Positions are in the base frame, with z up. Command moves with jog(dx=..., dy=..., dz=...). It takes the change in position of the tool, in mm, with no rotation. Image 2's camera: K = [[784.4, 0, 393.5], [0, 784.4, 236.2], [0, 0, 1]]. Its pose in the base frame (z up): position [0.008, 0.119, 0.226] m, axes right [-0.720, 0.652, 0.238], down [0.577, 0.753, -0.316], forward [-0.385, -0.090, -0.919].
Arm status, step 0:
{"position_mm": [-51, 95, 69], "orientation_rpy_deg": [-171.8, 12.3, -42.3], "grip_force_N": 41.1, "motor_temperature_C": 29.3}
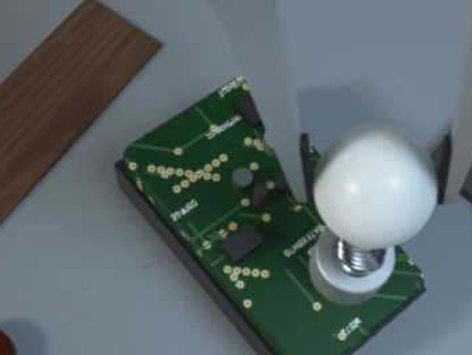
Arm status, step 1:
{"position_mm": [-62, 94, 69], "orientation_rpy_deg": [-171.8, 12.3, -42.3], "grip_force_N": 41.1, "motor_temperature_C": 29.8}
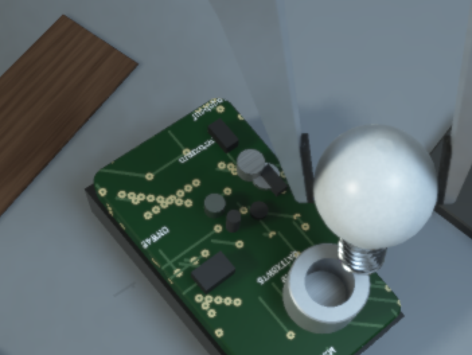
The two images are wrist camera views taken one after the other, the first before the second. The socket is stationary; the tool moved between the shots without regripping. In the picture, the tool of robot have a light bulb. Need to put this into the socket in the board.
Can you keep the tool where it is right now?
jog(dx=0, dy=0, dz=0)
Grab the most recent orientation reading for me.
[-171.8, 12.3, -42.3]
